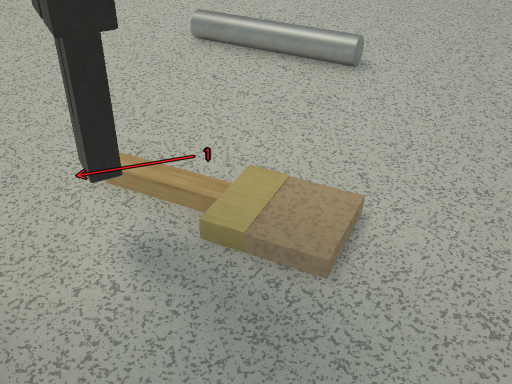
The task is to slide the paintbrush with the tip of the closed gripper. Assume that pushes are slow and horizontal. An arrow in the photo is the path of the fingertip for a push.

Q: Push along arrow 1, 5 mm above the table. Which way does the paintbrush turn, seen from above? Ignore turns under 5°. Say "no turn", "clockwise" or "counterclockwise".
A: counterclockwise
